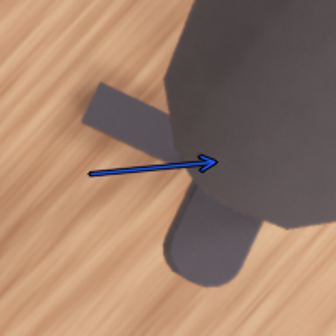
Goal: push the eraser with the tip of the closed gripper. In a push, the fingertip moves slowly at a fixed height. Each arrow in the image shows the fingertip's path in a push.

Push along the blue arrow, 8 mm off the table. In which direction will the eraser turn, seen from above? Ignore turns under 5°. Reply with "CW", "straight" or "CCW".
CCW
